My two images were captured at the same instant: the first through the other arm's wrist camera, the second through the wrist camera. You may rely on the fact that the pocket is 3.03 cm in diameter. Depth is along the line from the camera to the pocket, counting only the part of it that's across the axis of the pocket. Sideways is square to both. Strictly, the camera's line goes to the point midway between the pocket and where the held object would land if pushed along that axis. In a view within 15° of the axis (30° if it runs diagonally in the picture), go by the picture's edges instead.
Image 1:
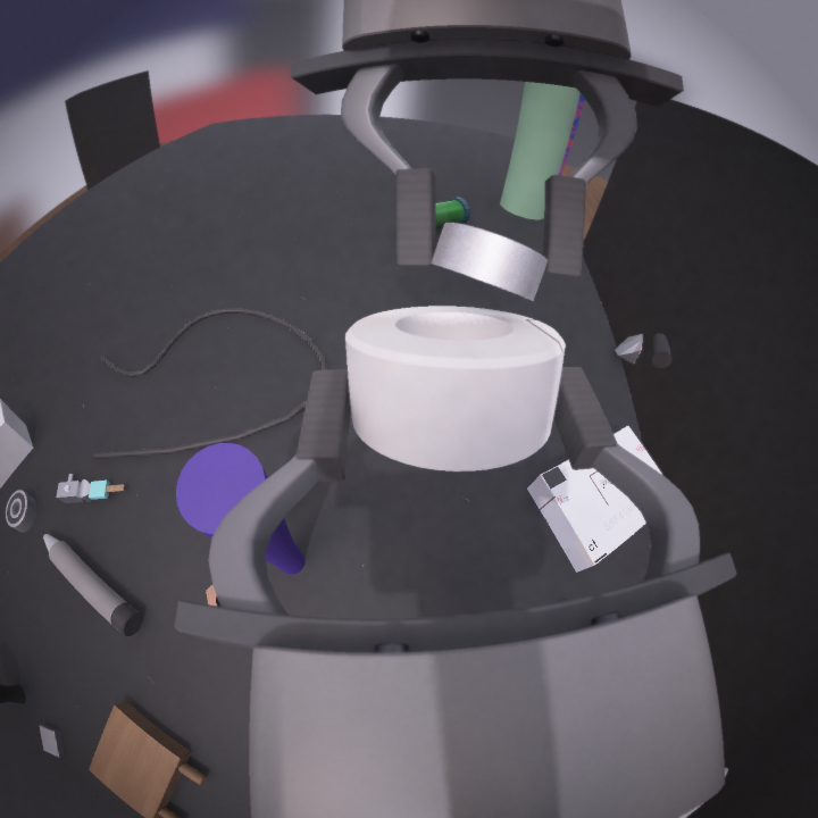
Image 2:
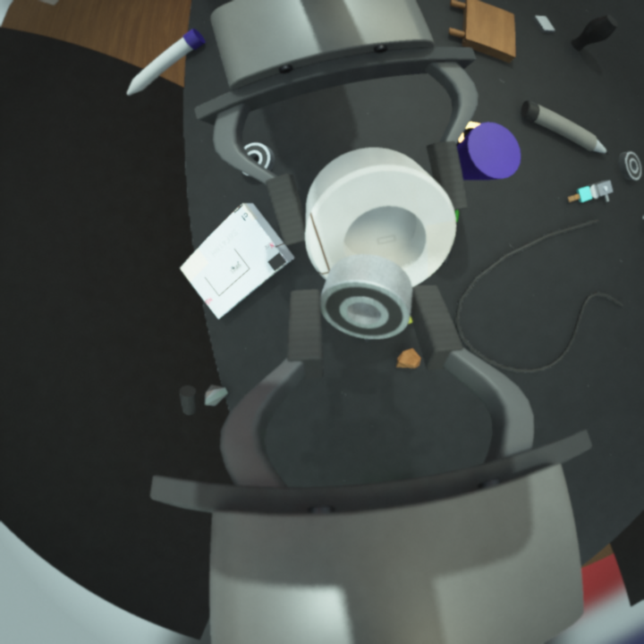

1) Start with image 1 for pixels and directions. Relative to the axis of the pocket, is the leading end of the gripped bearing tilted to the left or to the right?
Left
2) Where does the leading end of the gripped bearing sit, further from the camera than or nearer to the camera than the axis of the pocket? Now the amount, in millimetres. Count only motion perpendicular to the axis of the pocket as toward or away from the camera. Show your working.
Image 1: leading end at (482, 281), pocket at (454, 324)
Image 2: leading end at (369, 287), pocket at (385, 244)
Let g be the gap along the axis, d the offset away from image 1's camera, and s the offset to the right in image 1
s ≈ 7.1 mm
In image 1 it looks 12.4 mm out along the axis: 0.97 g + 0.23 d - 0.01 s = 12.4
In image 2 it looks 12.0 mm out along the axis: 0.58 g + 0.76 d - 0.3 s = 12.0
Solving: g = 10.3 mm, d = 10.7 mm
So: Further, 10.7 mm
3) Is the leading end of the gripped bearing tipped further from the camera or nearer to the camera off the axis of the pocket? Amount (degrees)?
Nearer, 6 degrees
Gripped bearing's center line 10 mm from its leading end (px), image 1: (494, 248)
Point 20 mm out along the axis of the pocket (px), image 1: (455, 245)
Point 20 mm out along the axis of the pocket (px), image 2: (399, 280)
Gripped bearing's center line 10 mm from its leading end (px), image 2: (364, 309)
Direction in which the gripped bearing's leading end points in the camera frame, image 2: [0.26, -0.80, 0.54]
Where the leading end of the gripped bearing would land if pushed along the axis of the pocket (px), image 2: (365, 269)
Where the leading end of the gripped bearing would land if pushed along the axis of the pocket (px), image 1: (480, 316)
